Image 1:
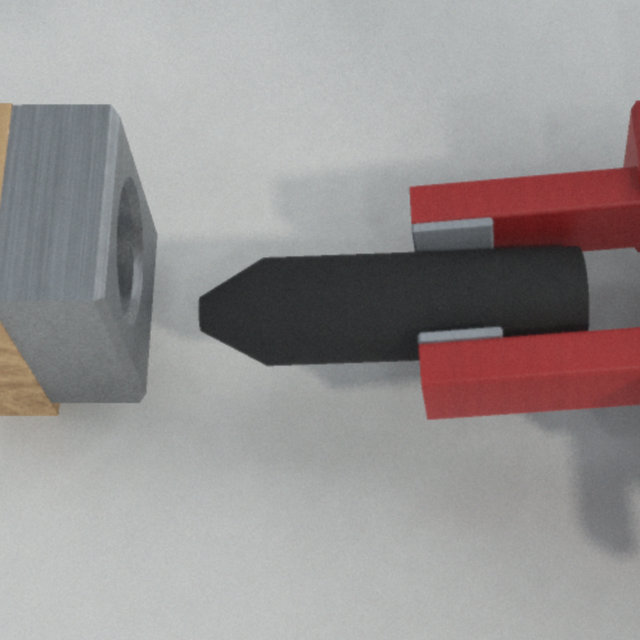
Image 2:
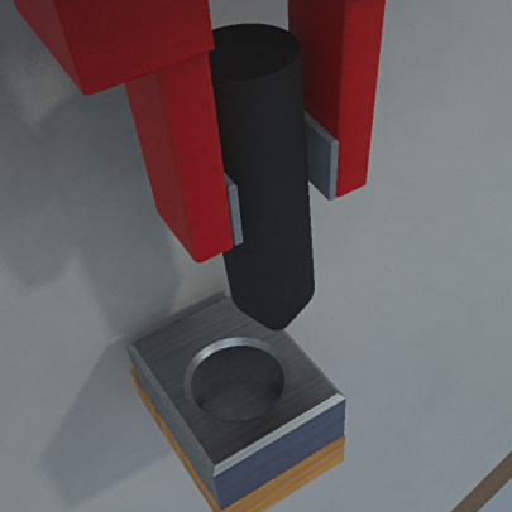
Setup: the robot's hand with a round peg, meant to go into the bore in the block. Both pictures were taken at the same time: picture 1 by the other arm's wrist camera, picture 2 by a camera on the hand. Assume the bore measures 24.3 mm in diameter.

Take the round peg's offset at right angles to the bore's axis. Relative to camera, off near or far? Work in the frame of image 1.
Near
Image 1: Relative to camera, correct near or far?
Far
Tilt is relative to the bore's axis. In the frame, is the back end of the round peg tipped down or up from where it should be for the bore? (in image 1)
up
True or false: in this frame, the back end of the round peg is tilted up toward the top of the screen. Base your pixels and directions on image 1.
True
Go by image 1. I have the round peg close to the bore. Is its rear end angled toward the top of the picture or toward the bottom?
Top
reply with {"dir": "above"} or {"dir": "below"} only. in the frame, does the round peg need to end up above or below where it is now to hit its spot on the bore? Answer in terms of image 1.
{"dir": "above"}
